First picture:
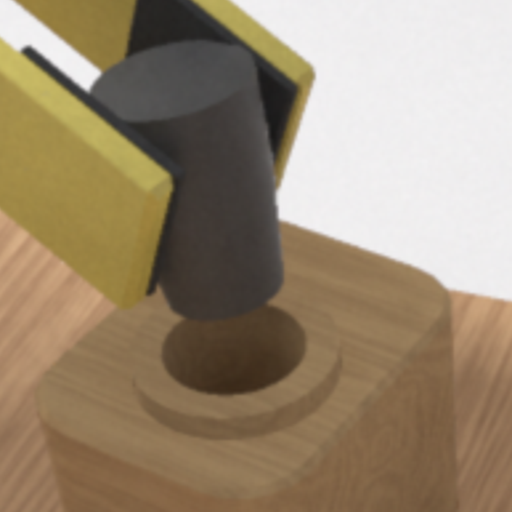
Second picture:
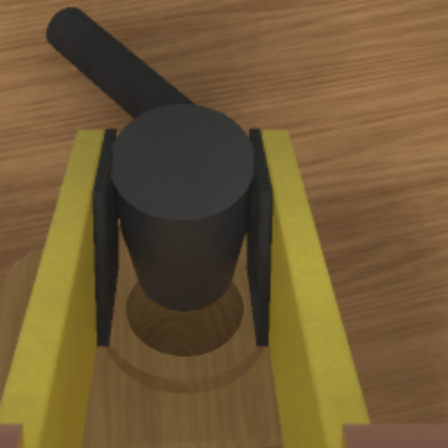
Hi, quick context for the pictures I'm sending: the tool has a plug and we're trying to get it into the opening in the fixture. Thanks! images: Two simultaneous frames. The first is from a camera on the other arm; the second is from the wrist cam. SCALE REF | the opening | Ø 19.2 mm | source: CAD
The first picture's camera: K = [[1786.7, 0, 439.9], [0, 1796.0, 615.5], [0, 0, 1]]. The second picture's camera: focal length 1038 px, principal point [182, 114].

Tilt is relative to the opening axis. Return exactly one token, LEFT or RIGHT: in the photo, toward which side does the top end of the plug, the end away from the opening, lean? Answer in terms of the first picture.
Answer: LEFT

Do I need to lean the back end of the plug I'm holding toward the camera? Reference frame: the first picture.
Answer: Yes.

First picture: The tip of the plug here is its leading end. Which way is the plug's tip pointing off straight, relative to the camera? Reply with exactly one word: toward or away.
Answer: toward
